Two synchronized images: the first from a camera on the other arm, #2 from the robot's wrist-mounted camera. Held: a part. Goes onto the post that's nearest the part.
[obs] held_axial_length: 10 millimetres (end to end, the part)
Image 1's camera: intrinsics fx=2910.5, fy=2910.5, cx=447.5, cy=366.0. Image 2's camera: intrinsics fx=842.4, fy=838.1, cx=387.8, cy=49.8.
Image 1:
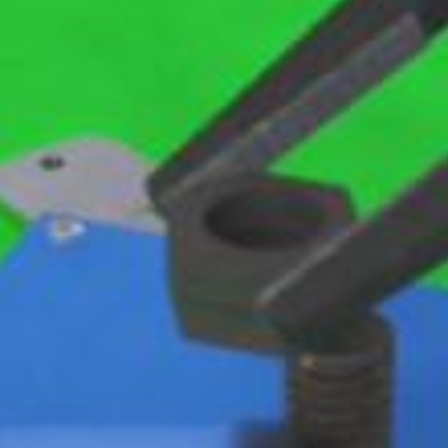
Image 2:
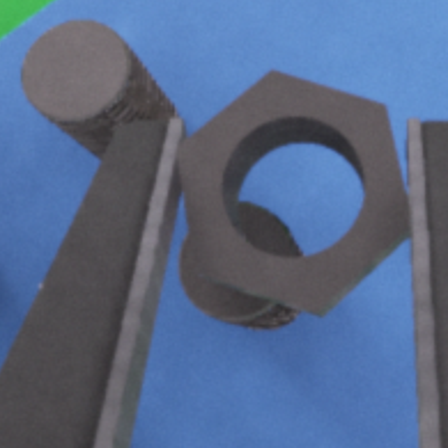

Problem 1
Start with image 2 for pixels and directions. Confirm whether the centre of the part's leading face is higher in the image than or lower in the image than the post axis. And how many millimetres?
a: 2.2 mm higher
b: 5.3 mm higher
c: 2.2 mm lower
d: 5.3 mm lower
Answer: b

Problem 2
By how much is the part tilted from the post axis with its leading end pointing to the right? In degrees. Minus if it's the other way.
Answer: 0

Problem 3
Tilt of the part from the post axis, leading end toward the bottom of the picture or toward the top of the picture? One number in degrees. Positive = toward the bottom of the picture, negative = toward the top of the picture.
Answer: 0
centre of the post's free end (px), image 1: (339, 329)
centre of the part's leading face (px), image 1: (265, 305)
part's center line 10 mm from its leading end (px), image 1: (265, 221)
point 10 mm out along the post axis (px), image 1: (340, 245)
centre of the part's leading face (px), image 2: (301, 204)
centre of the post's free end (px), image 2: (236, 260)
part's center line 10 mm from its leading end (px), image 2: (293, 185)
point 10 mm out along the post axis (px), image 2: (219, 247)
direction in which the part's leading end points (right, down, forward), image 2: [-0.03, 0.35, 0.94]
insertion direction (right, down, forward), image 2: [-0.03, 0.35, 0.94]
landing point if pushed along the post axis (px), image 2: (302, 206)
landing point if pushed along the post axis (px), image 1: (265, 313)

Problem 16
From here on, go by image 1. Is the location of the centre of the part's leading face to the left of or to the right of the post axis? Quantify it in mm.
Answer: 7.6 mm left

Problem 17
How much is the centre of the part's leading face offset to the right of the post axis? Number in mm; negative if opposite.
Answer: -7.6

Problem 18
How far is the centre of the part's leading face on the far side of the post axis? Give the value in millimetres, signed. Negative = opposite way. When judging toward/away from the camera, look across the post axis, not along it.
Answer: +3.1
